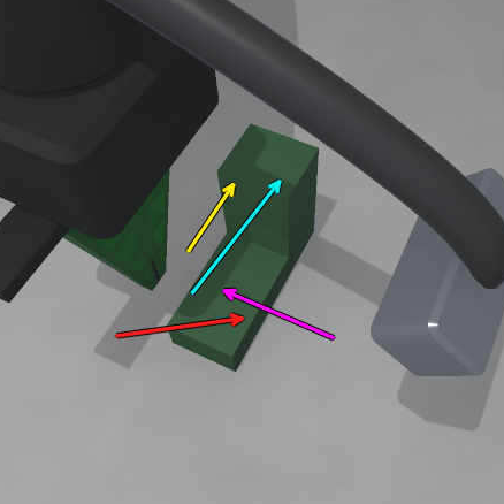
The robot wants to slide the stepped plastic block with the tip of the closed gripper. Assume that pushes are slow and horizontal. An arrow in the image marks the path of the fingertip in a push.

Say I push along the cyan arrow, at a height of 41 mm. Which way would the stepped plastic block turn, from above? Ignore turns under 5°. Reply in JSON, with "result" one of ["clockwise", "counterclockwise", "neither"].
{"result": "neither"}
